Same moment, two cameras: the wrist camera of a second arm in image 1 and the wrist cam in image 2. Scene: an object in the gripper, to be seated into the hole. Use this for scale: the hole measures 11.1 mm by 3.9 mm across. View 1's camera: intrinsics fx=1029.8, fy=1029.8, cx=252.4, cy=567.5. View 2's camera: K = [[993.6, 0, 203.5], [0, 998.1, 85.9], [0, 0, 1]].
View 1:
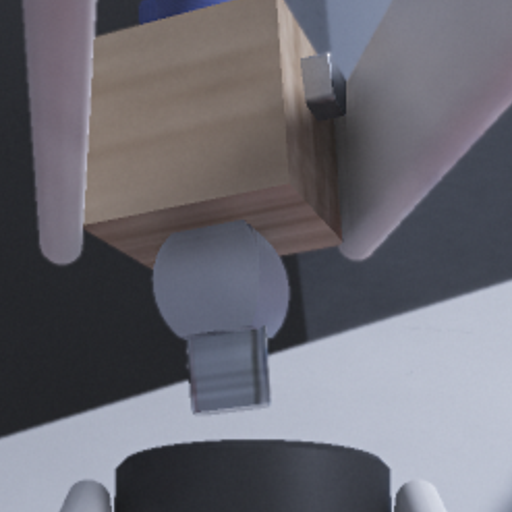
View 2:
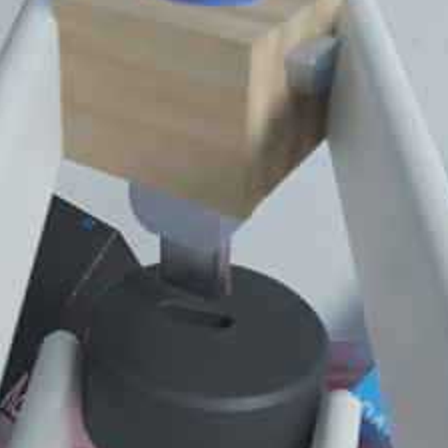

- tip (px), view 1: (231, 410)
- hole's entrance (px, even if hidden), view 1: (233, 467)
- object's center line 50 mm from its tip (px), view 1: (204, 24)
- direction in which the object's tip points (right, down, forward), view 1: [0.07, 1.00, 0.00]
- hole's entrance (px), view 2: (194, 314)
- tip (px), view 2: (193, 285)
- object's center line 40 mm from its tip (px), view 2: (201, 23)
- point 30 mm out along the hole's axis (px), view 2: (217, 129)
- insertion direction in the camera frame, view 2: [-0.11, 0.92, 0.37]
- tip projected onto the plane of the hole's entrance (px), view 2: (188, 326)
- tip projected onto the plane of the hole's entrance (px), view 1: (230, 462)
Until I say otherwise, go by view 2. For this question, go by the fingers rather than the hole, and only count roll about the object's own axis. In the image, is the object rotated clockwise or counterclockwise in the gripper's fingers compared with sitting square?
clockwise
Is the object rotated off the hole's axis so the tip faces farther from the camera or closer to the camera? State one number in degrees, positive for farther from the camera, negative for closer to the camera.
4.1
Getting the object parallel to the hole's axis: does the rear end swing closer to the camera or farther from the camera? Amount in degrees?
farther, 4.1 degrees
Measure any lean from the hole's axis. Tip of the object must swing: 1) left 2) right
1
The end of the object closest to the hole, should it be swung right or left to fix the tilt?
It should be swung left.
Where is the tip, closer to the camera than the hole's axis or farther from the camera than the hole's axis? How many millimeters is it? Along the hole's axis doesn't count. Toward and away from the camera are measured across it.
closer, 3.0 mm
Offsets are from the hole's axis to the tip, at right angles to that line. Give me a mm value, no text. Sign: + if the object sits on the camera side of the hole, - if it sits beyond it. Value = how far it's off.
3.0
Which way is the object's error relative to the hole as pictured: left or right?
Left
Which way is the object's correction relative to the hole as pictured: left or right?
Right
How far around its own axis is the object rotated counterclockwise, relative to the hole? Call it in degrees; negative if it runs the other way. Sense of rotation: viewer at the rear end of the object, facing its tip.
-19.9
